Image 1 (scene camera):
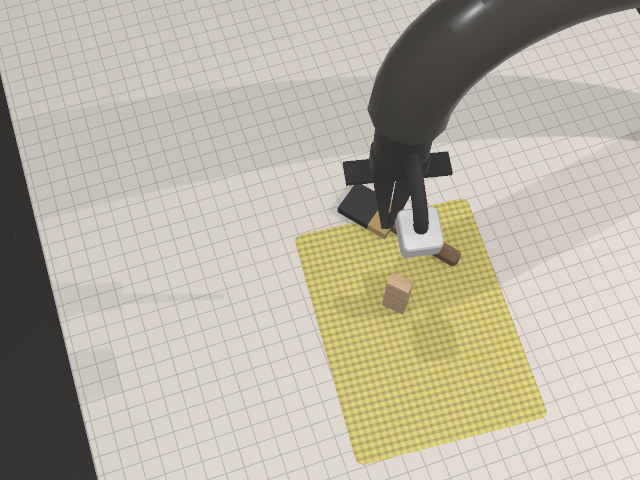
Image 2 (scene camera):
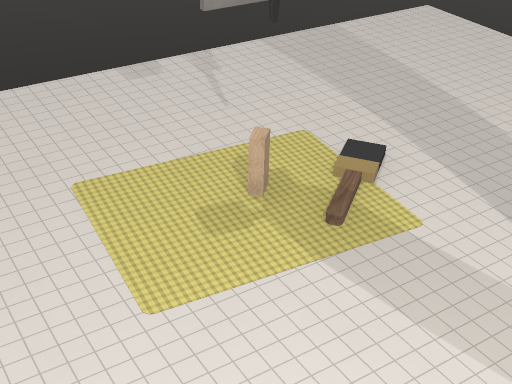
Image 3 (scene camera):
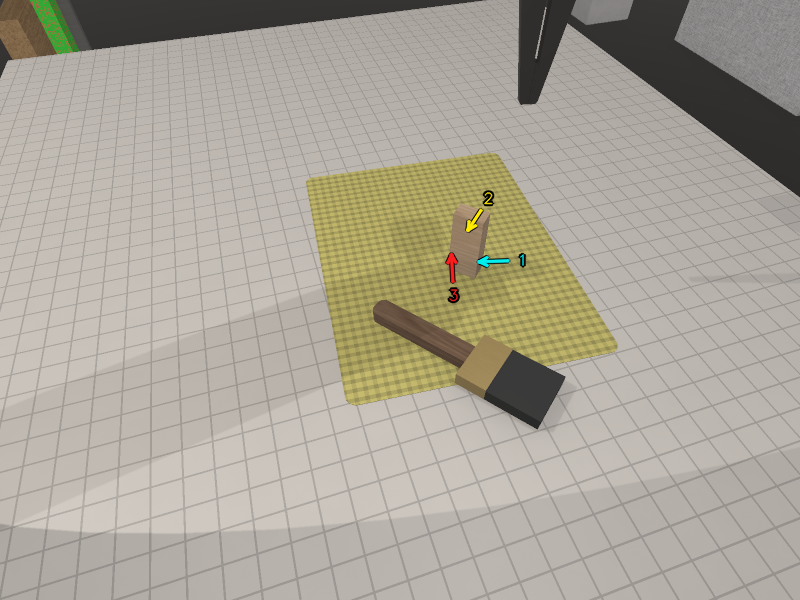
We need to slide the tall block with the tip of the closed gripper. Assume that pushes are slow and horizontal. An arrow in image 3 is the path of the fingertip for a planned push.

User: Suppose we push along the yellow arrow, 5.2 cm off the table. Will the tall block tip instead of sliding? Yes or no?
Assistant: Yes
